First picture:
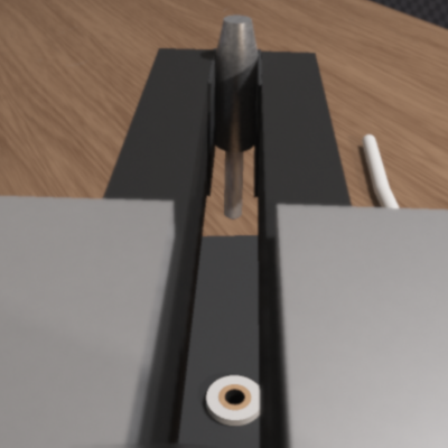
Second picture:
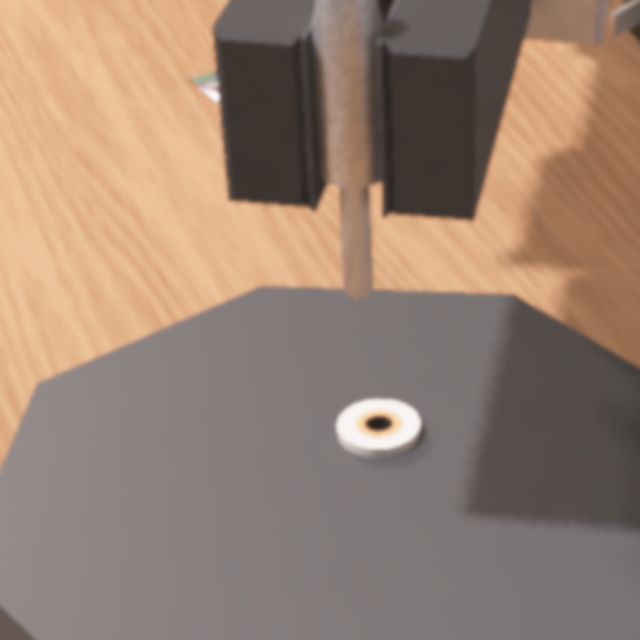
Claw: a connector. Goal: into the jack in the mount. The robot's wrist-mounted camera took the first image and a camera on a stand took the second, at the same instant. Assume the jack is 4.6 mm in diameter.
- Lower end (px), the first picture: (232, 215)
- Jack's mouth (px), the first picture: (234, 397)
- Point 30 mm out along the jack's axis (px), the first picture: (238, 287)
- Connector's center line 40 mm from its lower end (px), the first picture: (237, 43)
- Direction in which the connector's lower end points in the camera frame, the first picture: [-0.02, 0.90, 0.43]
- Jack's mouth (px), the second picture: (378, 423)
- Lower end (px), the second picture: (358, 293)
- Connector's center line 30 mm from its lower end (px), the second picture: (349, 85)
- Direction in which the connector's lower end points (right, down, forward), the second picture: [-0.04, 0.80, 0.60]
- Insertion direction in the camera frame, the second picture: [-0.04, 0.80, 0.60]
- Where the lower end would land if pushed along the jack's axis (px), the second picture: (367, 498)
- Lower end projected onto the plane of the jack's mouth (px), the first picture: (229, 338)

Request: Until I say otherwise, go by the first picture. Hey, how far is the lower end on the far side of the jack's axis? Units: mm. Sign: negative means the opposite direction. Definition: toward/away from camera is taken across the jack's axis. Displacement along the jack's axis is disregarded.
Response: 18

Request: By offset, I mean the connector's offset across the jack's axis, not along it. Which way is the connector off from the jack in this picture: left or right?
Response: left

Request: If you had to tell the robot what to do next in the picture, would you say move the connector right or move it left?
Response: I'd say move it right.
